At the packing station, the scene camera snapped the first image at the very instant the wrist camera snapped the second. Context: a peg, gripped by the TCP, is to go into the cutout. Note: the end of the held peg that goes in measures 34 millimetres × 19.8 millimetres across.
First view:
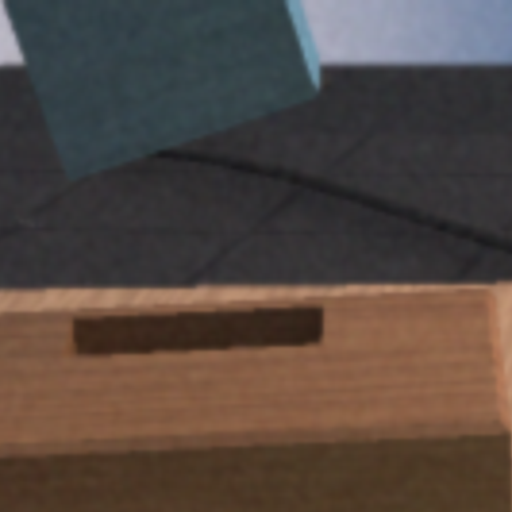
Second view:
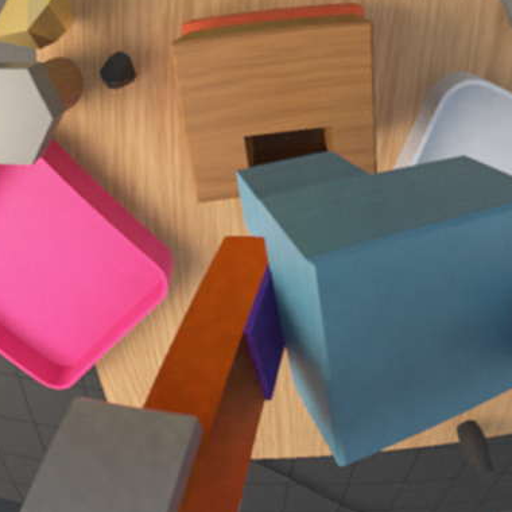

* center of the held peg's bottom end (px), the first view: (195, 117)
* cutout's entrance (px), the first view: (194, 331)
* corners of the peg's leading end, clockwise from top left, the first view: (78, 137), (318, 54), (318, 96), (69, 181)
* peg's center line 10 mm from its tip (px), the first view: (169, 46)
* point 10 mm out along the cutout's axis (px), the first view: (190, 257)
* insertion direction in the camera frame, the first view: [0.07, 0.91, 0.40]
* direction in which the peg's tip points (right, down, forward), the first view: [0.35, 0.83, 0.43]
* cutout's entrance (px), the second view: (290, 155)
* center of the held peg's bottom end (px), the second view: (288, 187)
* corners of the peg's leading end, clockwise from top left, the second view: (236, 170), (331, 150), (336, 203), (245, 225)
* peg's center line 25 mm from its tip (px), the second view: (313, 211)
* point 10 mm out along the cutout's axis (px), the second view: (290, 164)
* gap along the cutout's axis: 28.3 mm
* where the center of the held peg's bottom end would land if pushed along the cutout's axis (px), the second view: (286, 158)
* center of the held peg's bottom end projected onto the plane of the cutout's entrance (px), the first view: (206, 327)
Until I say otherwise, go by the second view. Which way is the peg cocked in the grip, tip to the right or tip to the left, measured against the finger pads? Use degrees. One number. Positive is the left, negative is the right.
30
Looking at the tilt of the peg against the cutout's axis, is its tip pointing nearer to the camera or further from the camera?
further
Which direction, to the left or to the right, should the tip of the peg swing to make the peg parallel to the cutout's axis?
right
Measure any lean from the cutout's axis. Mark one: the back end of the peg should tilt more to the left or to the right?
left
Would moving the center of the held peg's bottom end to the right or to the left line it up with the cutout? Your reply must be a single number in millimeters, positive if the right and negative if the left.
1.6
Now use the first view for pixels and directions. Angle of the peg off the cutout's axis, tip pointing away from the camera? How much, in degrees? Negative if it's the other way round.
4
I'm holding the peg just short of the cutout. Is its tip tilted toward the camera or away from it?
Away from the camera.
